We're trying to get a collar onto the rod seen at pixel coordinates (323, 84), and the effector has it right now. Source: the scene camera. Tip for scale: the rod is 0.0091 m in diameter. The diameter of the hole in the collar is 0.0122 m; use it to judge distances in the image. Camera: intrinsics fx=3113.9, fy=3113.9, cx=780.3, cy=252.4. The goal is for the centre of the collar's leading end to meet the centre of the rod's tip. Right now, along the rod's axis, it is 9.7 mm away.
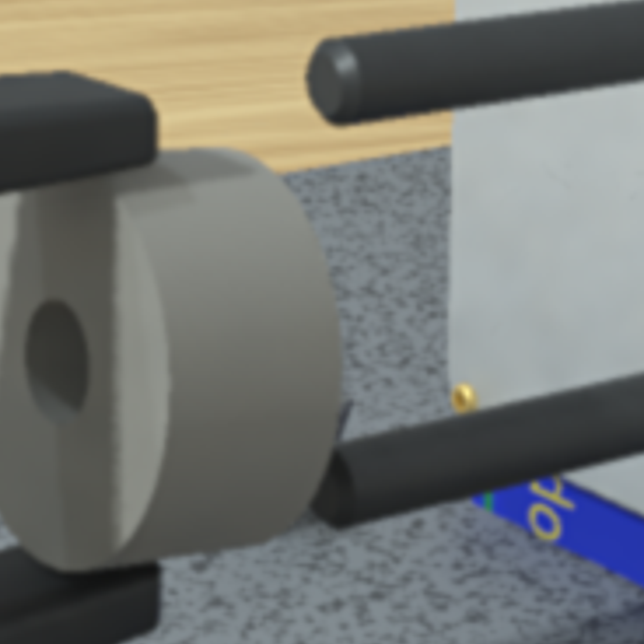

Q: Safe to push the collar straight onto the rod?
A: Not yet. Tilt the collar's rear end 5.7° down in the image, pivoting on its leading end. Move the collar 24.3 mm up in the image and 10.4 mm closer to the camera. Then guide it straight on.
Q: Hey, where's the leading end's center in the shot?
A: (228,347)
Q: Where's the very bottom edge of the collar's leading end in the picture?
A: (246,547)
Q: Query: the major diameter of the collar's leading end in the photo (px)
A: 400 px
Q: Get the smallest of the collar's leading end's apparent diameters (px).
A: 218 px
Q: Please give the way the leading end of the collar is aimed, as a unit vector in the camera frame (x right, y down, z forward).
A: [0.73, -0.05, 0.68]
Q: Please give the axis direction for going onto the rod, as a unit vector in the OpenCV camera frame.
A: [0.74, -0.15, 0.65]
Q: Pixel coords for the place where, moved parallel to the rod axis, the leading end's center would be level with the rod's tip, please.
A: (309,331)
